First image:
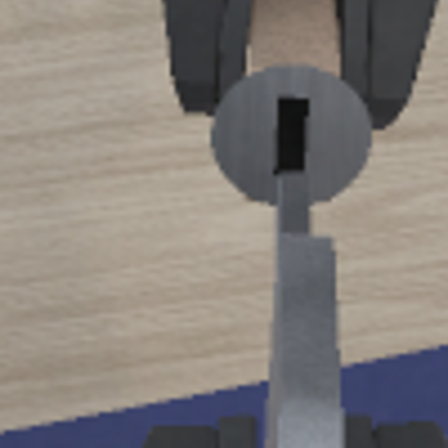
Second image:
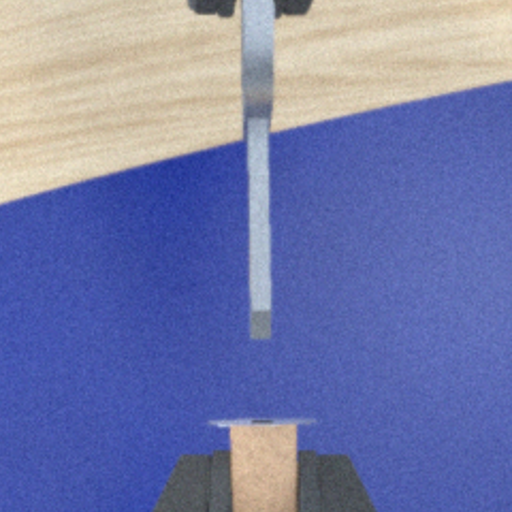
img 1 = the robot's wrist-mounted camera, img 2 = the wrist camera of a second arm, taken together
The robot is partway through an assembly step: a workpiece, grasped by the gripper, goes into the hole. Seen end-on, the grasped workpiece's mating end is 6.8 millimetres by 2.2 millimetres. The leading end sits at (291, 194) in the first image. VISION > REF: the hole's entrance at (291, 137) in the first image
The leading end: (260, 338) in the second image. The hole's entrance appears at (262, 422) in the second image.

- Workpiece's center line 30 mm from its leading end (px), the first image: (293, 427)
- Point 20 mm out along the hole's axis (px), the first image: (292, 265)
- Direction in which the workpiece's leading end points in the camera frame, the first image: [0.00, -0.48, 0.88]
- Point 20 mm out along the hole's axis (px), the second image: (258, 249)
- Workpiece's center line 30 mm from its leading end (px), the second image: (256, 87)
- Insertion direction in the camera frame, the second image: [0.02, 1.00, -0.03]
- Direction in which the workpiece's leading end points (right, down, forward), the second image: [0.02, 1.00, -0.03]
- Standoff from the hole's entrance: 9.6 mm
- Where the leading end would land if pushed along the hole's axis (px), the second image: (262, 422)
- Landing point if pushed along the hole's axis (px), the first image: (291, 136)

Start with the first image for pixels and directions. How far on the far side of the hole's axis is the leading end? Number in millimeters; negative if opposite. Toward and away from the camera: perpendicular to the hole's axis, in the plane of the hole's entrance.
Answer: -0.1
